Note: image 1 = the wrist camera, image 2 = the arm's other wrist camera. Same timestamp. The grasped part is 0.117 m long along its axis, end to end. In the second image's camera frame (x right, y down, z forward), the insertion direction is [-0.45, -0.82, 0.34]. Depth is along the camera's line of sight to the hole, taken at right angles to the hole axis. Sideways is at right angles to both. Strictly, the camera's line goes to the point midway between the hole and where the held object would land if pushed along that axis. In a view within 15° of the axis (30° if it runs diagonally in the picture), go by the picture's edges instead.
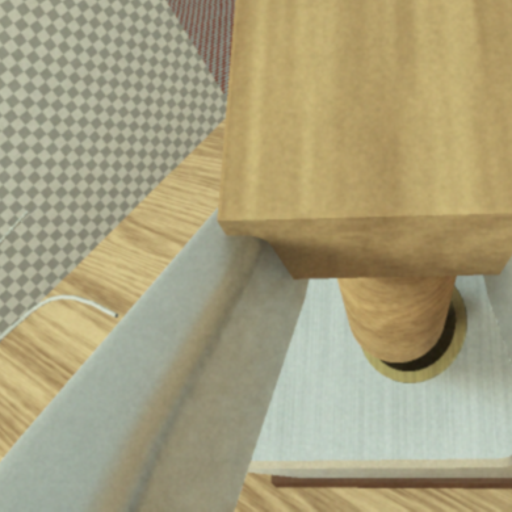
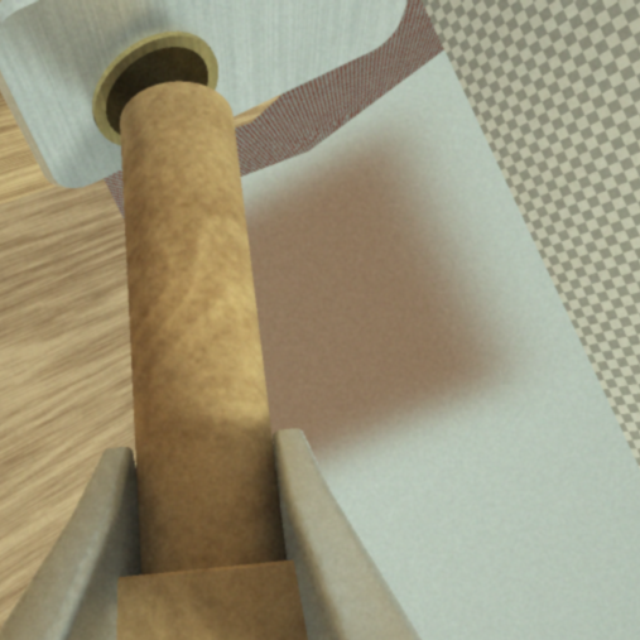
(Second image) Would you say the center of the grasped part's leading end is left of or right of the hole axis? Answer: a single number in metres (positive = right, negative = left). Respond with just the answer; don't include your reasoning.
0.000

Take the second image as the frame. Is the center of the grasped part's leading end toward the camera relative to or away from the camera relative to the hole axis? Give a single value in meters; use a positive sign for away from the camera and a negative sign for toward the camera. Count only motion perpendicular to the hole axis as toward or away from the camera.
0.001

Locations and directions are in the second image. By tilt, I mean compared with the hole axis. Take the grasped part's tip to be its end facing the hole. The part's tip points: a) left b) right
b
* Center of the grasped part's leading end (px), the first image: (396,312)
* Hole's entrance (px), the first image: (410,322)
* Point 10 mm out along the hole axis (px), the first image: (395,313)
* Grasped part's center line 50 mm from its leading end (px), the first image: (395,250)
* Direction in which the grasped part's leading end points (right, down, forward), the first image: [0.05, 0.46, 0.89]
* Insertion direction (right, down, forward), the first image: [0.42, 0.43, 0.80]
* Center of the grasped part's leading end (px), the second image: (177,123)
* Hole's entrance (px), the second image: (158,95)
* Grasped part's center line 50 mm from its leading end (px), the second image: (194,333)
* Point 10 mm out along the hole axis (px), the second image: (177,128)
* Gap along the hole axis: 0.008 m
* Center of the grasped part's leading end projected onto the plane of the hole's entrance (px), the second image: (160,97)
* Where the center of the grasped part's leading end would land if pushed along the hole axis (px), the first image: (408,319)

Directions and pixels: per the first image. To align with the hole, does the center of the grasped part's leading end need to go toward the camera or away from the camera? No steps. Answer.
Toward

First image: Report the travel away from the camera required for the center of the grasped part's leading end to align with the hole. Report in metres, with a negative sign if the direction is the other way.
-0.001
